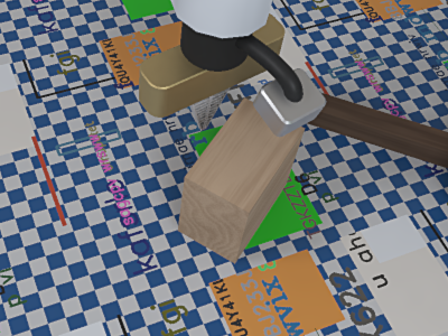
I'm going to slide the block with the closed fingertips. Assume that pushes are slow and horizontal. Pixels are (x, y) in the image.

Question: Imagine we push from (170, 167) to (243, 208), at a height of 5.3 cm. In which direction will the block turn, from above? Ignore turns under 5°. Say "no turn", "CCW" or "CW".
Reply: CCW
